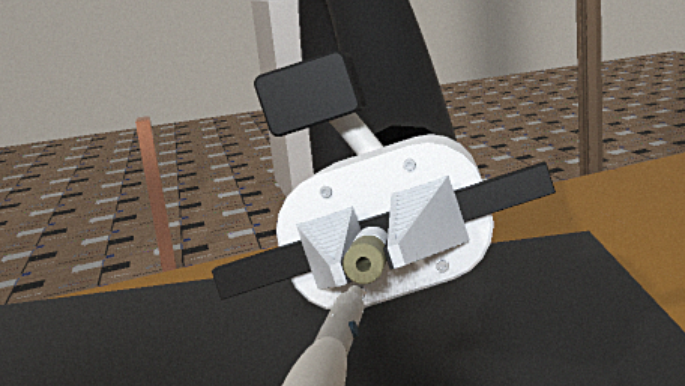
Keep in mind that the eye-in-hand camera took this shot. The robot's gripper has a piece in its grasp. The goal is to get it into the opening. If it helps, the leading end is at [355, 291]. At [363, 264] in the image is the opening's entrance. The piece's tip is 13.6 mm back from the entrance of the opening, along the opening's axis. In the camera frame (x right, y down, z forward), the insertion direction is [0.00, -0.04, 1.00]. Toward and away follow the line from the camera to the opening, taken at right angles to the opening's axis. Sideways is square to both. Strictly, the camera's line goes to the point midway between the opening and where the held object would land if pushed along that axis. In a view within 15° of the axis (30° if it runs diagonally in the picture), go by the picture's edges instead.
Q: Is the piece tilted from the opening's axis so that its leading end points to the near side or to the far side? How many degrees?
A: near side, 1 degree
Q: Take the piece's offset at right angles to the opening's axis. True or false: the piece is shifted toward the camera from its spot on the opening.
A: False
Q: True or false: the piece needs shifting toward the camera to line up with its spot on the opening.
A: True
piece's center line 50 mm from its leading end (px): [315, 383]
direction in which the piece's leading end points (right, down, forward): [0.01, -0.07, 1.00]
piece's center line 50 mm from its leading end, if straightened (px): [315, 376]
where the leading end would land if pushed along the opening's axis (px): [362, 276]
